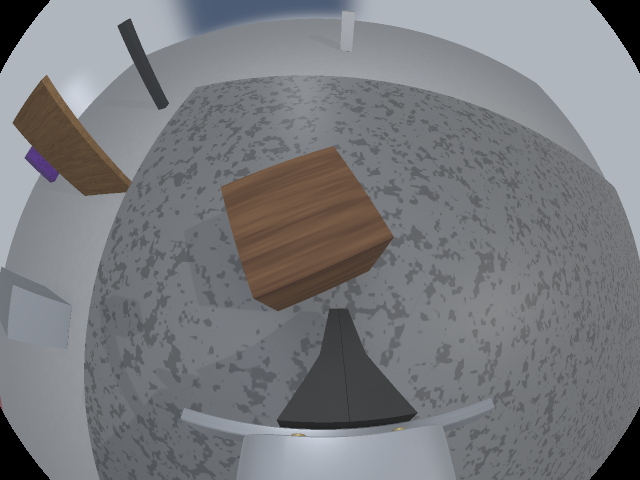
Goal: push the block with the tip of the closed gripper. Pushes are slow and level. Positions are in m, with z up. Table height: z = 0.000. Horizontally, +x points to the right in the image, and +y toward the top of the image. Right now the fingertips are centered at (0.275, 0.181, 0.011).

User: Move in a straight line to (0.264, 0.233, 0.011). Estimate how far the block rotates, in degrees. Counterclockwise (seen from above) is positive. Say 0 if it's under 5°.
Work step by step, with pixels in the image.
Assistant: The push goes from (337, 316) to (320, 235).
In the image, it goes mostly up.
The center of mass is at (303, 233). Projected to the push's height, it's at (305, 244).
The push's line passes right of the center of mass.
Pushing up, right of the center of mass, turns it counterclockwise.
Answer: 19
